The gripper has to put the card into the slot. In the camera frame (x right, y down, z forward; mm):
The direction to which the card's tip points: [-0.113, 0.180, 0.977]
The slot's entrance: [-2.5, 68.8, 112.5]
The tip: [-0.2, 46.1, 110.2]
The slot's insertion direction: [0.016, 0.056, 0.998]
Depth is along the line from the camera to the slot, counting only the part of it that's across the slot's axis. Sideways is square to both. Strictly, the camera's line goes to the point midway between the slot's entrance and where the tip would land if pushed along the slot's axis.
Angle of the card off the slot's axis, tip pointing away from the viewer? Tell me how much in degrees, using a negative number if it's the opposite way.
+7.7
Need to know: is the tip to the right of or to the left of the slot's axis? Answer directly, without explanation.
Right
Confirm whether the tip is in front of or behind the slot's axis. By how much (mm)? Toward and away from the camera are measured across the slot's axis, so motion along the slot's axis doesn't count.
22.7 mm in front
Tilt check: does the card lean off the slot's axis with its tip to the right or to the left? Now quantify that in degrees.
7.0 degrees left
